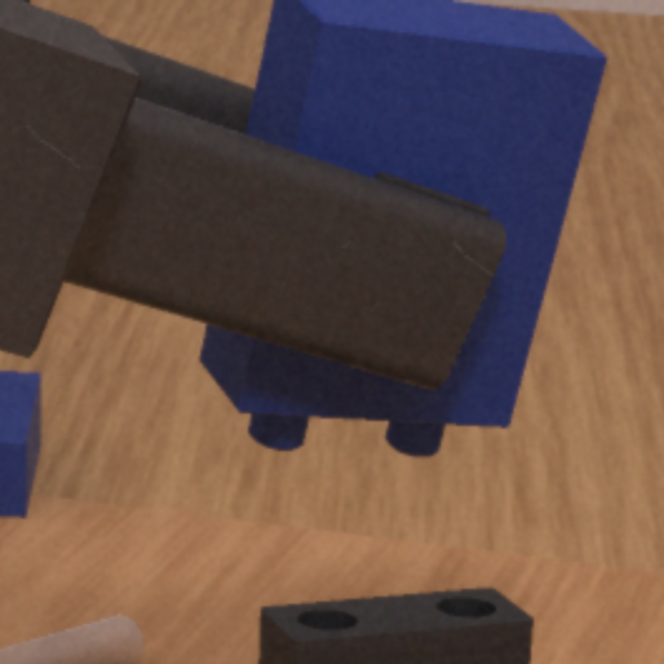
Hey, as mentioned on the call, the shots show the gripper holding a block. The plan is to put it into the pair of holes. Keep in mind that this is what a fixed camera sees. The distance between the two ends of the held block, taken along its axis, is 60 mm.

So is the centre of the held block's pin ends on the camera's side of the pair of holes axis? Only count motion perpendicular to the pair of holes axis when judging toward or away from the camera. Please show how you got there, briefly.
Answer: Bottom at [344, 443], pair of holes at [397, 613]
Gap along the axis ≈ 19.6 mm
Pushed straight in, it lands at [338, 579]
Its miss has a component of 31.1 px away from the camera
Scale that way ≈ 2.34 px/mm
Offset = 31.1 / 2.34 = 13.3 mm
Answer: no
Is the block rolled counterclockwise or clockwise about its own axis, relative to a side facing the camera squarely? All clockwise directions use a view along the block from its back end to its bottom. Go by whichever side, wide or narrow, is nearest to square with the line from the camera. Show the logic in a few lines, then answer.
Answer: Across its bottom, its midline runs from [249, 438] to [435, 448]
Square to the camera, that would run from [243, 418] to [443, 468]
So it's rolled about 27° counterclockwise
Answer: counterclockwise
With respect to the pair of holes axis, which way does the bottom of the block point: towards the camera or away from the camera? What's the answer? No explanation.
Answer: away
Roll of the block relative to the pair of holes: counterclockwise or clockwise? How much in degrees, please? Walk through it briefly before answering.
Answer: Across its bottom, its midline runs from [249, 438] to [435, 448]
Matched to the pair of holes, that would run from [248, 438] to [436, 449]
So it's rolled about 1° counterclockwise
Answer: counterclockwise, 1°
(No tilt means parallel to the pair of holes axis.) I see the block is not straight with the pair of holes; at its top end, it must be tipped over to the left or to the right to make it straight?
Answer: It must be tipped to the left.
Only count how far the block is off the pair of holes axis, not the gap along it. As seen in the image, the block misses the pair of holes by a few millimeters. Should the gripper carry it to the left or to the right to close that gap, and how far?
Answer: To the right, 8.4 mm
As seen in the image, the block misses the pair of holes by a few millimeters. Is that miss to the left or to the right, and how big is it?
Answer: To the left, 8.4 mm
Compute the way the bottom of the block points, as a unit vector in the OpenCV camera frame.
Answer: [-0.25, 0.83, 0.50]
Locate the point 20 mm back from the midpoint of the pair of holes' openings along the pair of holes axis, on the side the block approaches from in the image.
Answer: [404, 471]
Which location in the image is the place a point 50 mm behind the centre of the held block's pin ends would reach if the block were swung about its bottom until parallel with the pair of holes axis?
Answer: [359, 71]
